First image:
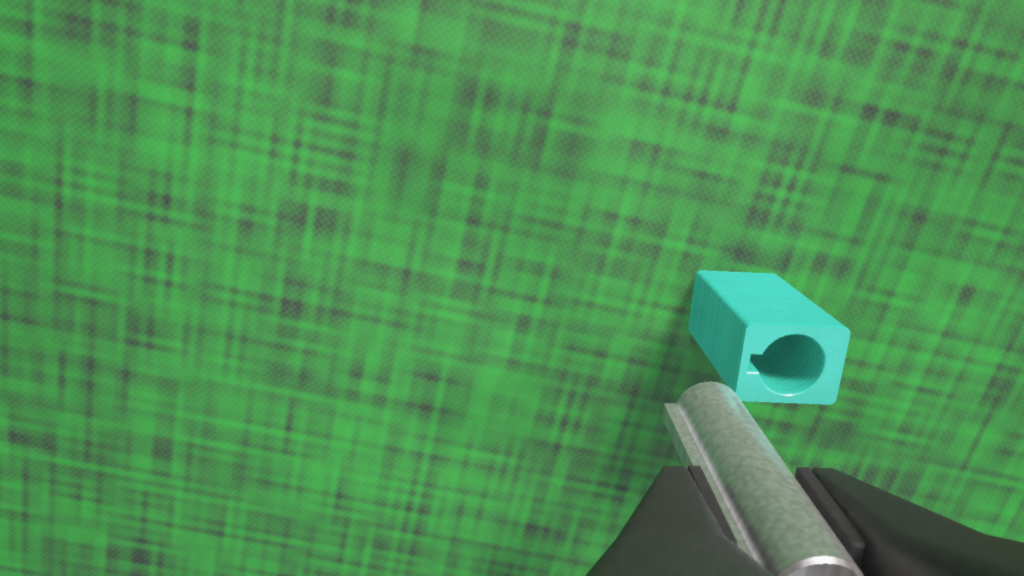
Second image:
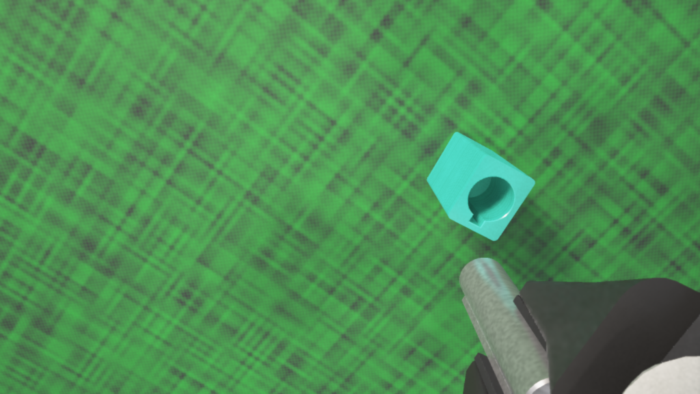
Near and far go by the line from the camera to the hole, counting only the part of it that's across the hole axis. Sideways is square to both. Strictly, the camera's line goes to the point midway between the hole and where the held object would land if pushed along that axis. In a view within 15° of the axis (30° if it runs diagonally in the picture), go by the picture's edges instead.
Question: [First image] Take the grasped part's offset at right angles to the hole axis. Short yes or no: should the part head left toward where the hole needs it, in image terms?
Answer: No
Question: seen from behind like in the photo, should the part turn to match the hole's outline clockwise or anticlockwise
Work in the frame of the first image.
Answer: clockwise
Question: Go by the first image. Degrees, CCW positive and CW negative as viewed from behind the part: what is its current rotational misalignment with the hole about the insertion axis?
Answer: 2°
